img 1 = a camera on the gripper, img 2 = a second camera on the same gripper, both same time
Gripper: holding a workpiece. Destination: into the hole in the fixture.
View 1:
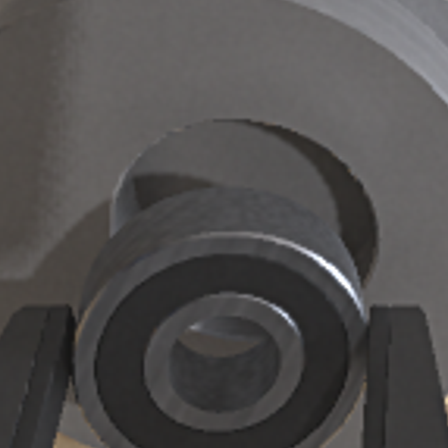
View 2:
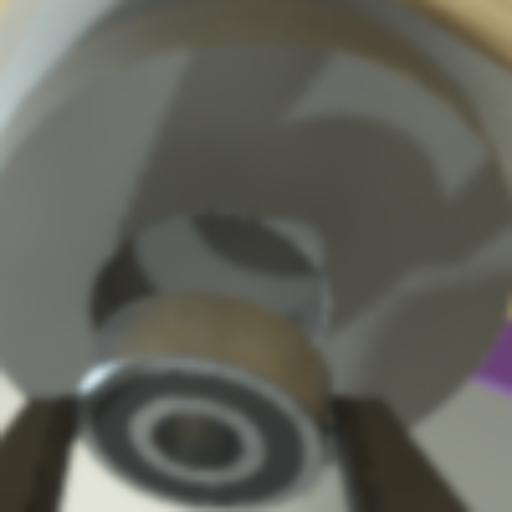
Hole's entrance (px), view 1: [244, 235]
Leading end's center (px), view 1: [223, 311]
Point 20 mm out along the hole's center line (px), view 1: [208, 361]
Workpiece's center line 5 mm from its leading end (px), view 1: [223, 339]
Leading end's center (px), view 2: [212, 378]
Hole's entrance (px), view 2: [208, 312]
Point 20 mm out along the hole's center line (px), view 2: [213, 429]
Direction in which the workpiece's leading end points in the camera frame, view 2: [0.18, -0.74, 0.65]
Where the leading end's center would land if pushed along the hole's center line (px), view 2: [209, 310]
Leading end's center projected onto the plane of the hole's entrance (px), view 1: [243, 238]

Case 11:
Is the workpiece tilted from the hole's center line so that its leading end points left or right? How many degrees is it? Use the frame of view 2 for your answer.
Right, 12 deg

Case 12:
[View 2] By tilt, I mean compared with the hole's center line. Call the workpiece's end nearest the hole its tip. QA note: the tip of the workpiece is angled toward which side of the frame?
Right

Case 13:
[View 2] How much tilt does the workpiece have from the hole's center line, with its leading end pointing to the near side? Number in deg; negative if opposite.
6

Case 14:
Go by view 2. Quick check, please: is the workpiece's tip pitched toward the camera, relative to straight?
Yes

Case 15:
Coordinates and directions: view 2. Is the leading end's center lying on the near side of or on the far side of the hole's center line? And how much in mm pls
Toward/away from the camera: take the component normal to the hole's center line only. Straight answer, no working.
Near side, 0.3 mm
